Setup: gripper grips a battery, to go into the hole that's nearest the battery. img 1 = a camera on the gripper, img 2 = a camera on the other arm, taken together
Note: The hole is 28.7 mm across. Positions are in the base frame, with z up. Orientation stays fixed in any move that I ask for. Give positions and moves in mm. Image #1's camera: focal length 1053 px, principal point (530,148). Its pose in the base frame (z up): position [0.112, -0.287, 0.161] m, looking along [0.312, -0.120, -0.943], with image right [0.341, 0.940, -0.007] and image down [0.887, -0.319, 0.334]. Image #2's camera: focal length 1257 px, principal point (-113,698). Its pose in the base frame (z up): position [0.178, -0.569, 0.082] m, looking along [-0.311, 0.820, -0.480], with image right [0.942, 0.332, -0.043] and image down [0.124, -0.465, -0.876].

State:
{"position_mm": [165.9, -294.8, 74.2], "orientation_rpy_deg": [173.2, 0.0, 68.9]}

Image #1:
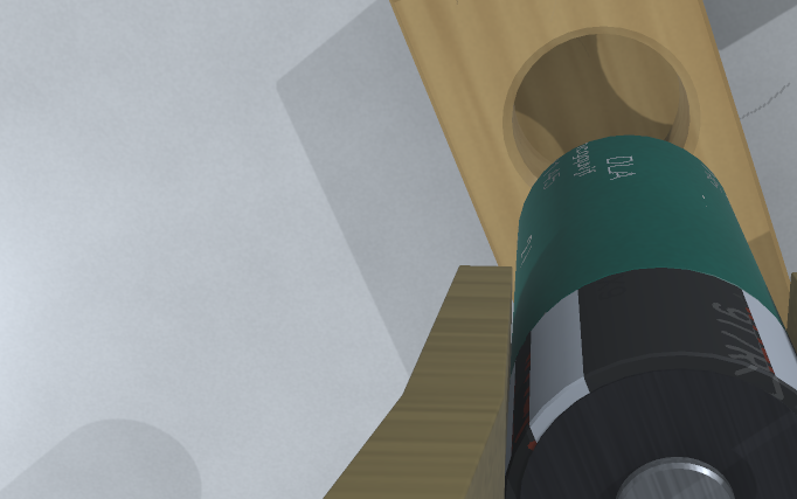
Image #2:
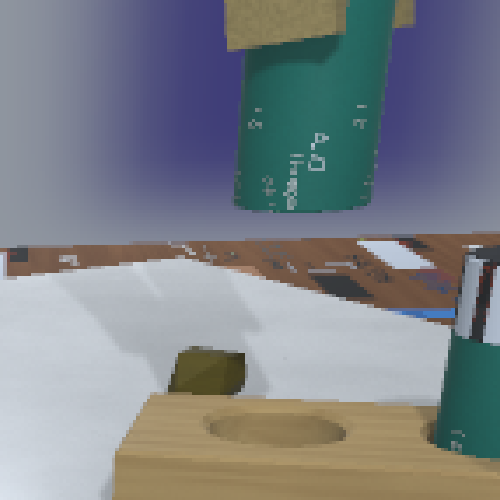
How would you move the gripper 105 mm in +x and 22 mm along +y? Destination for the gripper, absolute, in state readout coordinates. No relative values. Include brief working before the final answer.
Now at [165.9, -294.8, 74.2]
Move by [105.0, 22.0, 0.0]
x: 165.9 + 105.0 = 270.9
y: -294.8 + 22.0 = -272.8
z: 74.2 + 0.0 = 74.2
Answer: [270.9, -272.8, 74.2]
